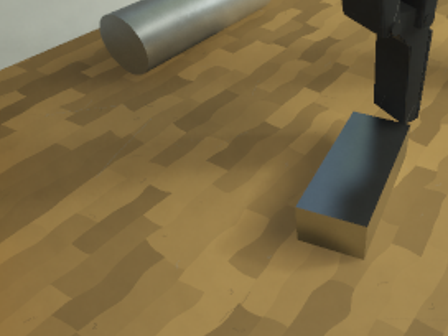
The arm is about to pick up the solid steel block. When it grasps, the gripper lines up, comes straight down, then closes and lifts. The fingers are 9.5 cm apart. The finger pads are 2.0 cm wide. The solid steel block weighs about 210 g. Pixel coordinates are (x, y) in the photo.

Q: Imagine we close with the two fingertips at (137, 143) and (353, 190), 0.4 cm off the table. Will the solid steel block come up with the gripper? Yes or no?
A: No
